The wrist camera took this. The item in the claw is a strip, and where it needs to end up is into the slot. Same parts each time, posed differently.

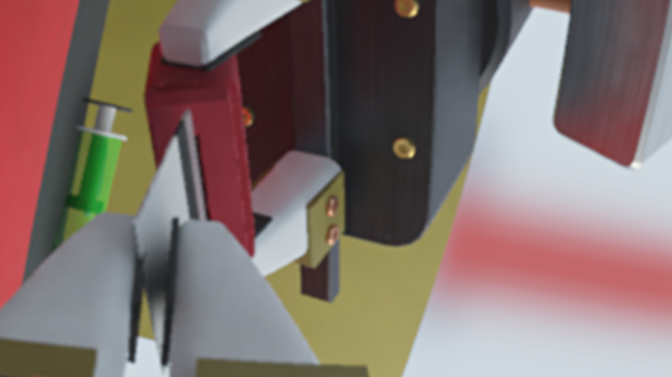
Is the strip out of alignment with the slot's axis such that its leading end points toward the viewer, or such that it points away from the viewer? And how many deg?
away, 5 degrees
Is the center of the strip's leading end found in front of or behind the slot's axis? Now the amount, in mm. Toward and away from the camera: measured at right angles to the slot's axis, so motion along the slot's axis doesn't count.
in front, 6 mm
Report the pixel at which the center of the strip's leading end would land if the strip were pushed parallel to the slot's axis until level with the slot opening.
(197, 165)
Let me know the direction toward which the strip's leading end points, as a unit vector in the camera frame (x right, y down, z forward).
[0.18, -0.38, 0.91]
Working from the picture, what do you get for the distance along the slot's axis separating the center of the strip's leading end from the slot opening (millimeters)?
3 mm

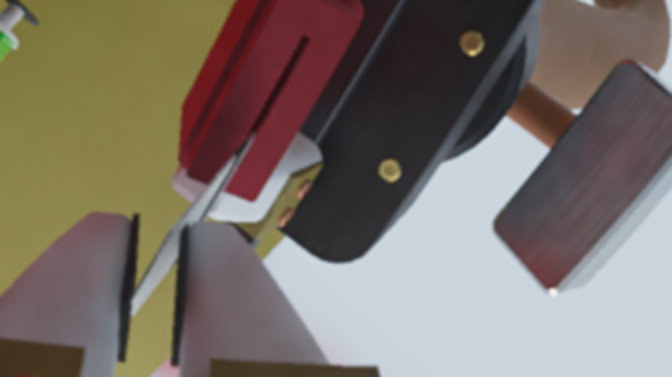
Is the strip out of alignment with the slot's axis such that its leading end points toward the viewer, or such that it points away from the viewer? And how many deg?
away, 9 degrees
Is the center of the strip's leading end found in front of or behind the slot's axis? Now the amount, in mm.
behind, 14 mm
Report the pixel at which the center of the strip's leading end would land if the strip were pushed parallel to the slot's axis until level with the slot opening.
(221, 184)
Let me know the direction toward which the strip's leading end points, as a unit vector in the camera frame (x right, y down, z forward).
[0.35, -0.29, 0.89]
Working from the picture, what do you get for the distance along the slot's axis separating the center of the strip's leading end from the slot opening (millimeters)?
2 mm
